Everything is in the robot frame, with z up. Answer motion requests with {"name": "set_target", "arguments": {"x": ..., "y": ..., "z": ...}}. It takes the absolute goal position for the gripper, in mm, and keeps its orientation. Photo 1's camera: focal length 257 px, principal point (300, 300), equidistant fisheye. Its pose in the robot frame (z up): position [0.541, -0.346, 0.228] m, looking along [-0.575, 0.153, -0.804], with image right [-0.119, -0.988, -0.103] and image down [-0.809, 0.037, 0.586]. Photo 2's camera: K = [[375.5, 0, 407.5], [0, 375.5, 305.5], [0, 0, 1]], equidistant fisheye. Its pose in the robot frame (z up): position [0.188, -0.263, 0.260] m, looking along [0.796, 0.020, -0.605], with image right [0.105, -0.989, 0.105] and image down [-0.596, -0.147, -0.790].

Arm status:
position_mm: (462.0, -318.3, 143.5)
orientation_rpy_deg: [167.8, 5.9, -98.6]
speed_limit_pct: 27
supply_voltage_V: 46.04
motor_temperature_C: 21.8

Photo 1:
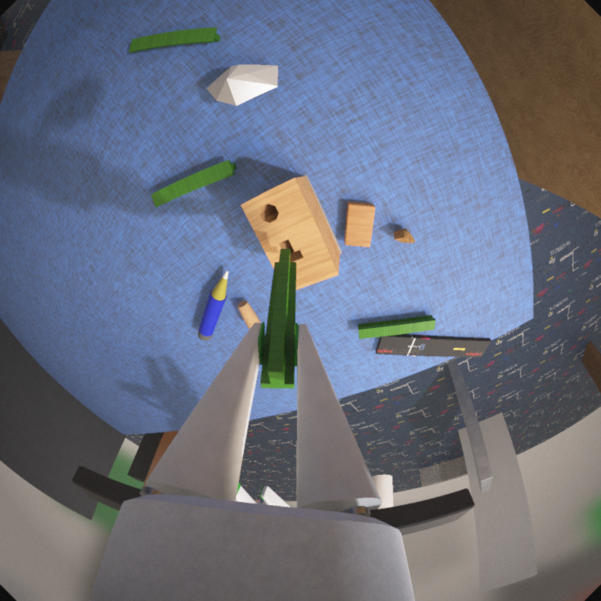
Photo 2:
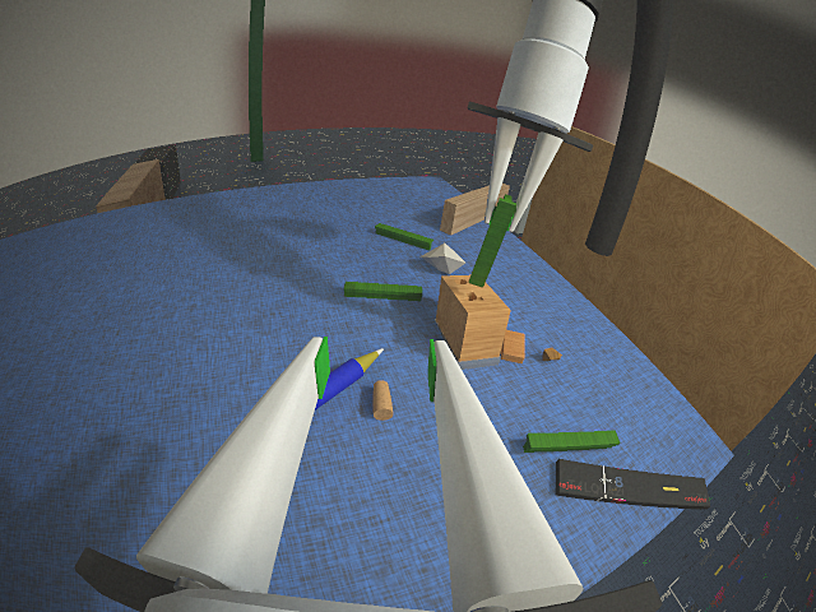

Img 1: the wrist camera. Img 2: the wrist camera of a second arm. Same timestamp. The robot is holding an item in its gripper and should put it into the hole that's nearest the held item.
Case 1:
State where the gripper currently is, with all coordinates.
(462.0, -318.3, 143.5)
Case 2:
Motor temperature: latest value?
21.8 C
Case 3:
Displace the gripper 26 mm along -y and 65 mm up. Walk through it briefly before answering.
Now at (462.0, -318.3, 143.5)
Move by (0.0, -26.0, 65.0)
x: 462.0 + 0.0 = 462.0
y: -318.3 - 26.0 = -344.3
z: 143.5 + 65.0 = 208.5
Answer: {"name": "set_target", "arguments": {"x": 462.0, "y": -344.3, "z": 208.5}}
